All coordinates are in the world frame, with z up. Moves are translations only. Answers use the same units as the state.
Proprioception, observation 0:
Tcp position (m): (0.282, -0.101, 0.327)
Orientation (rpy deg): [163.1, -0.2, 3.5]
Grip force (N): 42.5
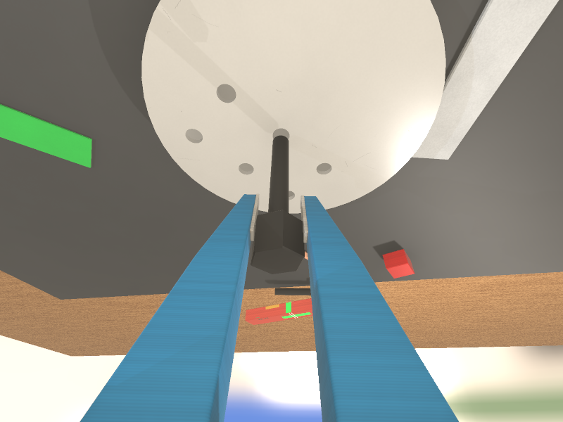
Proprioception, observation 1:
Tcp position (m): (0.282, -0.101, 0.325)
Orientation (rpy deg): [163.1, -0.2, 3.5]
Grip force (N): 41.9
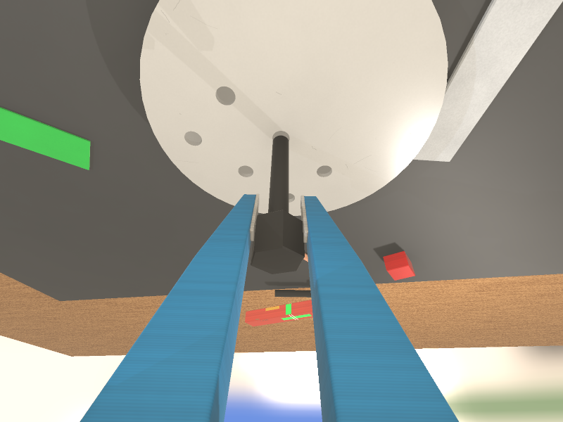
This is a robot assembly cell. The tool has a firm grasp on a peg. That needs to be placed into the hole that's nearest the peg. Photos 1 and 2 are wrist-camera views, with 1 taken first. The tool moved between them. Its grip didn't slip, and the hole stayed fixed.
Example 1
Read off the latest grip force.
41.9 N

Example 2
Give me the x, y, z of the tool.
(0.282, -0.101, 0.325)

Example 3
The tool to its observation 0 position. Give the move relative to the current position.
(0.000, 0.000, 0.002)

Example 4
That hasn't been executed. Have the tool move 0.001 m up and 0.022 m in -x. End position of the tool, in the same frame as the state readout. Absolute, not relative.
(0.260, -0.101, 0.326)
